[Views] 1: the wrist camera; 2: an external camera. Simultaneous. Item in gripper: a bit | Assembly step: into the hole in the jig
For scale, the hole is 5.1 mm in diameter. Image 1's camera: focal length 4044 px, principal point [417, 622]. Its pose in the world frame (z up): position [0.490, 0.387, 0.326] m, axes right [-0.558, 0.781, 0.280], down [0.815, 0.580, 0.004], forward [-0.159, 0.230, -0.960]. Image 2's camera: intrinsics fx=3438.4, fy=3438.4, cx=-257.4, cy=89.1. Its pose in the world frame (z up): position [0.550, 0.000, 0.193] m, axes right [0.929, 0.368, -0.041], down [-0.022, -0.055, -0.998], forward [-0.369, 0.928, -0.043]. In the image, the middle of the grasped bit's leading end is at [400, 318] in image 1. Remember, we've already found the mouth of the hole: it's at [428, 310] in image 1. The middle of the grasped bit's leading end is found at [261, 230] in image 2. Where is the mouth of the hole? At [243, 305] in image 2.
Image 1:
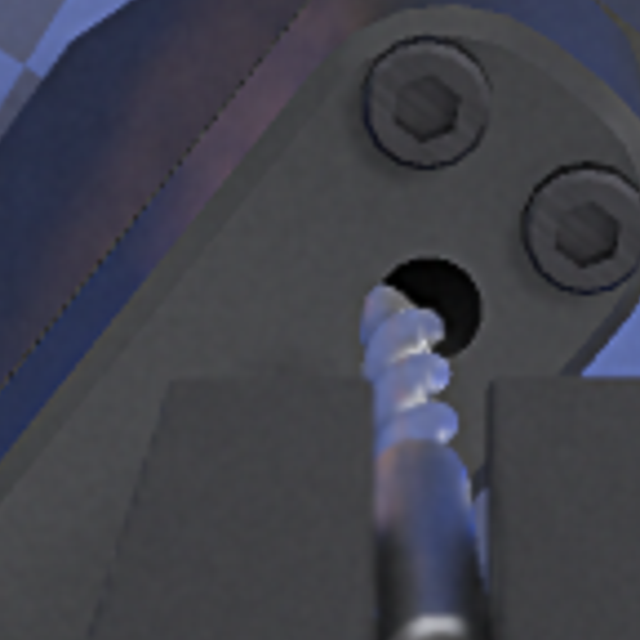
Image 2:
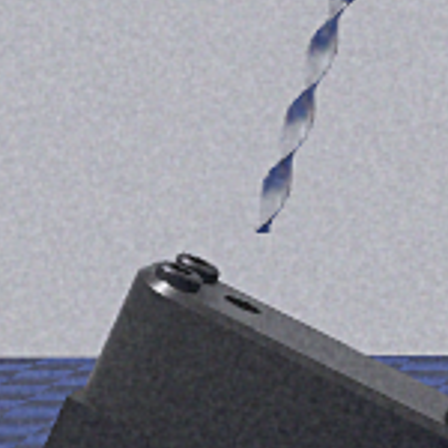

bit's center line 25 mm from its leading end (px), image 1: [414, 449]
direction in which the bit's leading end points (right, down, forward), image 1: [-0.03, -0.27, 0.96]
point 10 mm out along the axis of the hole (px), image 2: [276, 233]
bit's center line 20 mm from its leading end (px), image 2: [311, 80]
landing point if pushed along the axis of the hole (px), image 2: [228, 302]
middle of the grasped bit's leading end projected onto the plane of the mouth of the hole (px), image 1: [401, 253]
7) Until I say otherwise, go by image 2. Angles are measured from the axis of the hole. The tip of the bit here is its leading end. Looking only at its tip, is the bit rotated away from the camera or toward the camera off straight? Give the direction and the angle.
Away from the camera, 2°
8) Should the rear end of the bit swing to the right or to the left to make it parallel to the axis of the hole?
right
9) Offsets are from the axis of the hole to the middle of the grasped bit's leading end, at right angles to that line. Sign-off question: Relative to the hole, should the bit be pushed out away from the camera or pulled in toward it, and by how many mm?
Out away from the camera, 2.4 mm
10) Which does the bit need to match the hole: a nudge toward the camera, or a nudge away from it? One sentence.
It needs a nudge away from the camera.
